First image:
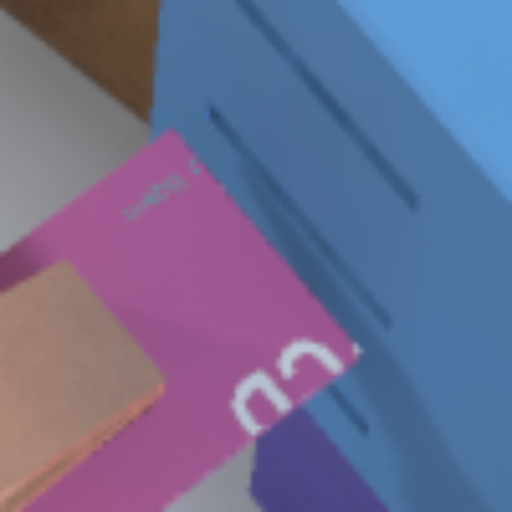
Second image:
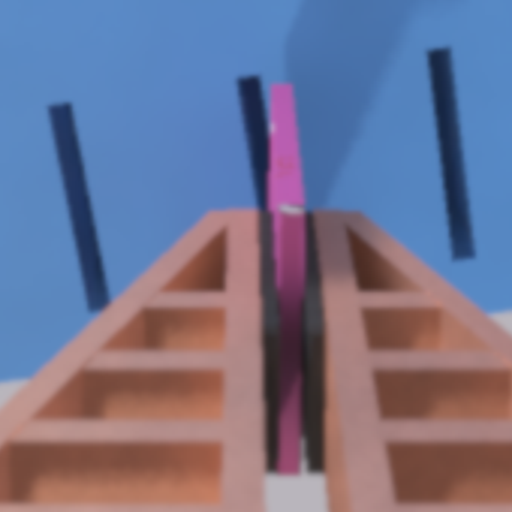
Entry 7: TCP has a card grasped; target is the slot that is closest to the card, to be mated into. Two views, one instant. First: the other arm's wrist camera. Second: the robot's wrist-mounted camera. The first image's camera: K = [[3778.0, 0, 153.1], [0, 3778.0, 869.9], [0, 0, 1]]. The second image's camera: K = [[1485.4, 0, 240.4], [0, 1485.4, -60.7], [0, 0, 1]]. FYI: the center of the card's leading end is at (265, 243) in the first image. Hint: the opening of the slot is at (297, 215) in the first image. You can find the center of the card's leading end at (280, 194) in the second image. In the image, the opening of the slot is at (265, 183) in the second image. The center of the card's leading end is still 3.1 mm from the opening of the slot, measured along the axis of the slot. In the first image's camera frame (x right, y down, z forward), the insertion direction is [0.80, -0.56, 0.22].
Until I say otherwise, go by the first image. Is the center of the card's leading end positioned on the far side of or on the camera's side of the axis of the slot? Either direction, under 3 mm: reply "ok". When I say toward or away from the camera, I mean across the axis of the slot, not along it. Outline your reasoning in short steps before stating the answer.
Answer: The first image: leading end at (265, 243), slot at (297, 215)
The second image: leading end at (280, 194), slot at (265, 183)
Let g be the gap along the axis, d the offset away from the first image's camera, and s the offset downward in the first image
s ≈ 0.5 mm
In the first image it looks 3.4 mm out along the axis: 0.94 g + 0.34 d = 3.4
In the second image it looks 1.5 mm across the axis (right is positive): 0.96 d + 0.28 s = 1.5
Solving: g = 3.1 mm, d = 1.4 mm
Answer: ok

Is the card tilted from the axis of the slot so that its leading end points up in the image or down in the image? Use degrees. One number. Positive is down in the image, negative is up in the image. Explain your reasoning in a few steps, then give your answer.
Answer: Leading end at (265, 243)
10 mm back along its center line: (172, 314)
If it were straight, that would be at (166, 308)
The difference has a component of 7.4 px down in the image
At about 12.54 px/mm, that's 7.4 / 12.54 = 0.6 mm
Its back end leans asin(0.6 / 10) = 3° that way, so its leading end points up in the image
Answer: -3

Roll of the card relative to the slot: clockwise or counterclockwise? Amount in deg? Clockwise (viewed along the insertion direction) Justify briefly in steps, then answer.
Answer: Across its leading end, its midline runs from (171, 131) to (360, 356)
Matched to the slot, that would run from (169, 142) to (363, 347)
So it's rolled about 9° clockwise
Answer: clockwise, 9 deg
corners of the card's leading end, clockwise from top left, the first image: (173, 126), (363, 351), (358, 360), (169, 137)
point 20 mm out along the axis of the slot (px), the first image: (98, 345)
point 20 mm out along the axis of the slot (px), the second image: (271, 279)
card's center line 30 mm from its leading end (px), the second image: (289, 335)
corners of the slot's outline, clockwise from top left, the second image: (235, 77), (260, 74), (293, 284), (270, 287)
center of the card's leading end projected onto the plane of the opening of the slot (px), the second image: (279, 181)
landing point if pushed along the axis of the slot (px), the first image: (296, 223)
